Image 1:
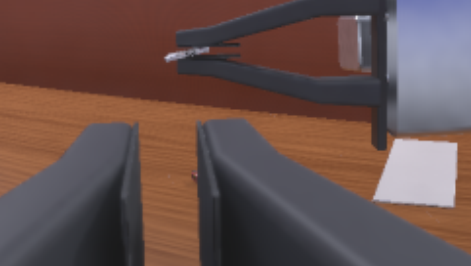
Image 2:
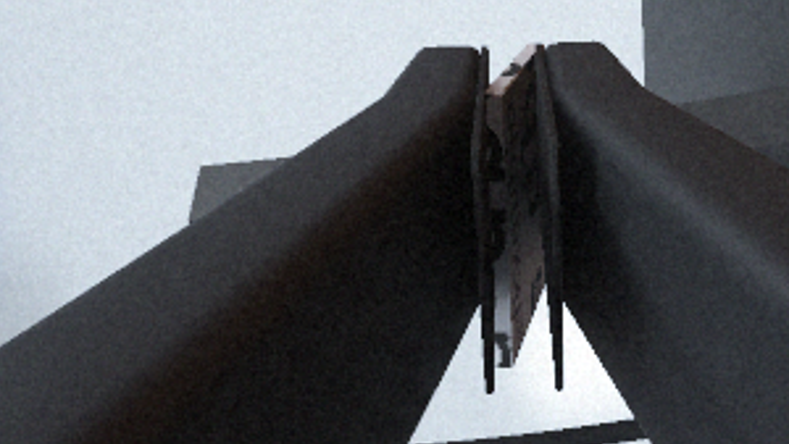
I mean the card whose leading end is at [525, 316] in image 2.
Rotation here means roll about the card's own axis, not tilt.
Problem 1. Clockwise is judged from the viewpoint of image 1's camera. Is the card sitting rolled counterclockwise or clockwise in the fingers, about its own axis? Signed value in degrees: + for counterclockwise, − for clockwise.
+13
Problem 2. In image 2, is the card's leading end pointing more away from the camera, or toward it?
away
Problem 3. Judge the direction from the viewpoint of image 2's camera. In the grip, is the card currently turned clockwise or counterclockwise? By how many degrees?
clockwise, 13 deg
